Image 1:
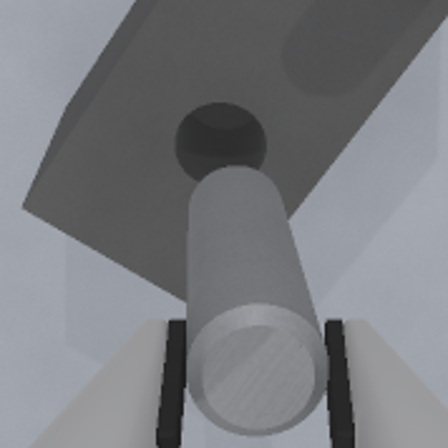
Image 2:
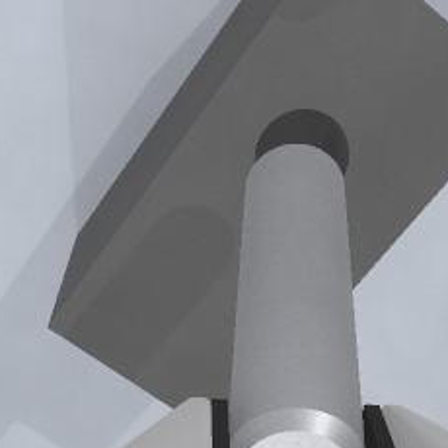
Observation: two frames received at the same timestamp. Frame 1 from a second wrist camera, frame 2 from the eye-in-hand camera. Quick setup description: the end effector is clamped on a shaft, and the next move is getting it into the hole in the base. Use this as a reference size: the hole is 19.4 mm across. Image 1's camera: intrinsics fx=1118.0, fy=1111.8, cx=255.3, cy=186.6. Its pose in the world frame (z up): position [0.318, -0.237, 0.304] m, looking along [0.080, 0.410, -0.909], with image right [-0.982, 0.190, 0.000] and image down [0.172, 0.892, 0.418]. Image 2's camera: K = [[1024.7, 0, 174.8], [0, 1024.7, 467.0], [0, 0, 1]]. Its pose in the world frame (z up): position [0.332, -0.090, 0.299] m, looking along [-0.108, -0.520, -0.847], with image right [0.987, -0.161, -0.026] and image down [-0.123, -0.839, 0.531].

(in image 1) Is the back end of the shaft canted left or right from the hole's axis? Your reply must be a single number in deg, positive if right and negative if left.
2
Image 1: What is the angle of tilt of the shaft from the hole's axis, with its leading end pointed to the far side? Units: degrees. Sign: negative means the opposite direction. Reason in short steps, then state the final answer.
If it were straight, the shaft would be seen about 26° from end-on
It's seen about 16° from end-on
Its back end leans 26 - 16 = 10° to the near side, so its leading end points to the far side
Answer: 10
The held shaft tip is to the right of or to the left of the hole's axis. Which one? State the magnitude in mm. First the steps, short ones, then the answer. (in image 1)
Leading end at [235, 209], hole at [220, 145]
Gap along the axis ≈ 26.4 mm
Pushed straight in, it lands at [237, 154]
Its miss has a component of 17.7 px right
Scale that way ≈ 4.76 px/mm
Offset = 17.7 / 4.76 = 3.7 mm
Answer: 3.7 mm right
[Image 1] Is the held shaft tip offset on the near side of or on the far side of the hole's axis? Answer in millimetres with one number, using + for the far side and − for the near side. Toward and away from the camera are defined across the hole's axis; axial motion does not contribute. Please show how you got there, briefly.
Image 1: leading end at [235, 209], hole at [220, 145]
Image 2: leading end at [294, 185], hole at [301, 157]
Let g be the gap along the axis, d the offset away from image 1's camera, and s the offset to the right in image 1
s ≈ 3.7 mm
In image 1 it looks 11.8 mm out along the axis: 0.38 g + 0.92 d - 0.02 s = 11.8
In image 2 it looks 4.2 mm out along the axis: 0.28 g - 0.87 d - 0.4 s = 4.2
Solving: g = 26.4 mm, d = 2.0 mm
Answer: 2.0
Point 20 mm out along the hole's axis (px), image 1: [217, 185]
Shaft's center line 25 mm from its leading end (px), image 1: [241, 248]
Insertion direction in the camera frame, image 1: [0.00, -0.42, 0.91]
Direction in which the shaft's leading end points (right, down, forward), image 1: [-0.05, -0.25, 0.97]
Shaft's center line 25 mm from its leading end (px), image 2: [294, 256]
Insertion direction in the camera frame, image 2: [0.03, -0.53, 0.85]
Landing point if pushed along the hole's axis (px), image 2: [285, 146]
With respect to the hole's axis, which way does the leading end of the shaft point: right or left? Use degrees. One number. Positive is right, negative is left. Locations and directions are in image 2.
6
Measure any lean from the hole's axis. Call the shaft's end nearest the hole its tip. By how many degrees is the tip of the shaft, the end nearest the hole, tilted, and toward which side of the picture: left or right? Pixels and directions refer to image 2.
6° to the right
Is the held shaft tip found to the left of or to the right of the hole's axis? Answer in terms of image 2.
Left
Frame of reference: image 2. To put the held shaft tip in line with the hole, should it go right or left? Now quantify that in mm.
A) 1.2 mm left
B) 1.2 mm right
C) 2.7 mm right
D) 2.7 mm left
C
